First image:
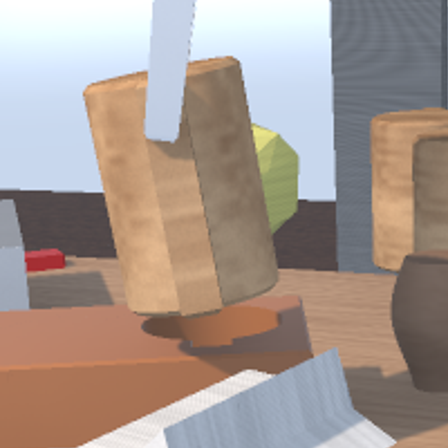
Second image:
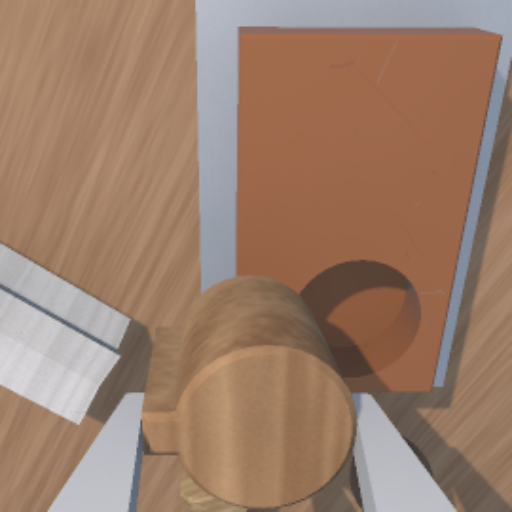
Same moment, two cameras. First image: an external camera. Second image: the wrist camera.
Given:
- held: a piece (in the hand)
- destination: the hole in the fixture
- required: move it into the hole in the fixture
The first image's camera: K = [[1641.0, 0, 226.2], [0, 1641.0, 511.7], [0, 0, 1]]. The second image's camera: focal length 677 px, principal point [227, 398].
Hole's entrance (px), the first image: [212, 322]
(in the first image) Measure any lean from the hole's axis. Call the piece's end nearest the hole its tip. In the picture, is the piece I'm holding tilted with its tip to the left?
No
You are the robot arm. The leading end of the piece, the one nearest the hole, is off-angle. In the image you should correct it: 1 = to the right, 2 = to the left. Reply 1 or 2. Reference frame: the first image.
2
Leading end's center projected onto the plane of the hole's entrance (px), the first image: [208, 352]
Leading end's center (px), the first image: [204, 297]
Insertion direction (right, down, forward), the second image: [0.00, -0.54, 0.84]
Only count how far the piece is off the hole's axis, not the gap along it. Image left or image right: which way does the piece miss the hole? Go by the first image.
Image left
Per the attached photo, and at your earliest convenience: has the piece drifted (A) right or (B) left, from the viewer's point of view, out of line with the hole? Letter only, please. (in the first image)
B
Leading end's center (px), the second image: [248, 341]
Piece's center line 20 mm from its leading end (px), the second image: [254, 374]
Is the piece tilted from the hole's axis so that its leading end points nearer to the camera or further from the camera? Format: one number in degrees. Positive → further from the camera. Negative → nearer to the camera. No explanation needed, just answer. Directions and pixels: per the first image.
-2
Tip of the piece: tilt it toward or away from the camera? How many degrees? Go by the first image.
Away, 2°
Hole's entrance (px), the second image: [355, 321]
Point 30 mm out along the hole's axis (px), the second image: [377, 384]
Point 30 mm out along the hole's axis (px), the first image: [204, 190]
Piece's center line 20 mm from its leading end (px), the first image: [186, 203]
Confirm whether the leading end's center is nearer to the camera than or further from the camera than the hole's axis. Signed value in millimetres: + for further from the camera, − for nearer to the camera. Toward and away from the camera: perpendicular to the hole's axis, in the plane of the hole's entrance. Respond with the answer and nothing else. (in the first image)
-27
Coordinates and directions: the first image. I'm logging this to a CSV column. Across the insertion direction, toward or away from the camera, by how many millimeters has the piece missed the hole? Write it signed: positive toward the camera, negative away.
27
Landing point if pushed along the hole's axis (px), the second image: [246, 318]
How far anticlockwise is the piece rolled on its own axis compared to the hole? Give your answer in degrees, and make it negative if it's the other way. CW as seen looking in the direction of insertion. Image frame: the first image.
0
